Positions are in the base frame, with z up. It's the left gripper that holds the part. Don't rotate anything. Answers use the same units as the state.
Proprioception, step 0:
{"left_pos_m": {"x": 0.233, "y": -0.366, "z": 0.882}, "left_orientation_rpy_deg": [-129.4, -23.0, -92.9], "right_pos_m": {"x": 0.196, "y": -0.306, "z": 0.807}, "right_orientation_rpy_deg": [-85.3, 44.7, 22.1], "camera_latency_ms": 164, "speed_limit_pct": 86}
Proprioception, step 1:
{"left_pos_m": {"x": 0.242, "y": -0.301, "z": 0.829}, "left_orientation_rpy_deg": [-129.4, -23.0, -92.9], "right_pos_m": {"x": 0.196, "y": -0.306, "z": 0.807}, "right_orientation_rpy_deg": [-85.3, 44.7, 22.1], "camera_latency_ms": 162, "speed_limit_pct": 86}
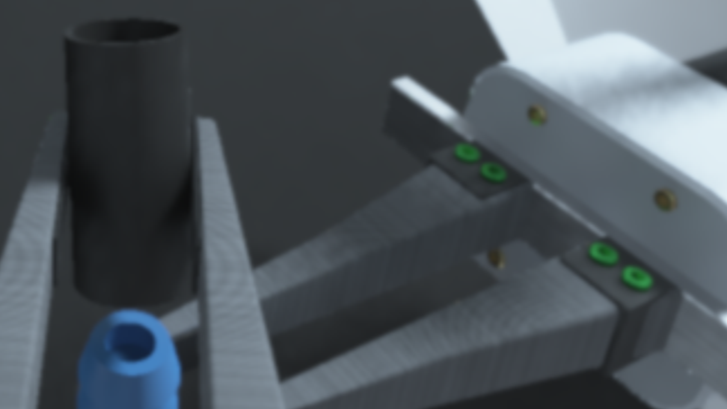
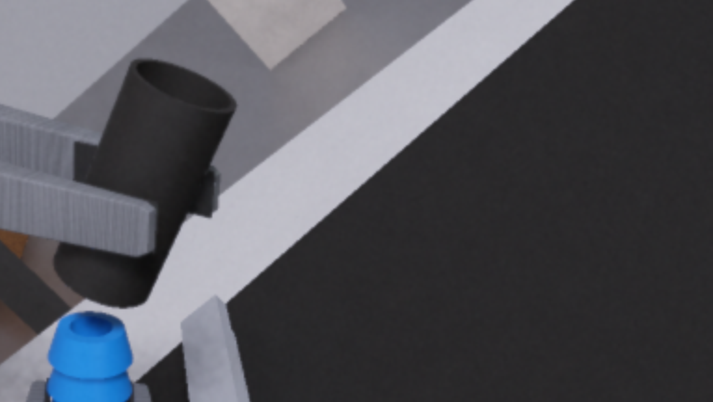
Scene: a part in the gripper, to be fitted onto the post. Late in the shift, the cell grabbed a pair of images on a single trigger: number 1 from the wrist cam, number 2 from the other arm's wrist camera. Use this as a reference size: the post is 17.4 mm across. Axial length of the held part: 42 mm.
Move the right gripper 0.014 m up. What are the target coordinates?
{"x": 0.196, "y": -0.306, "z": 0.821}
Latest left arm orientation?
[-129.4, -23.0, -92.9]
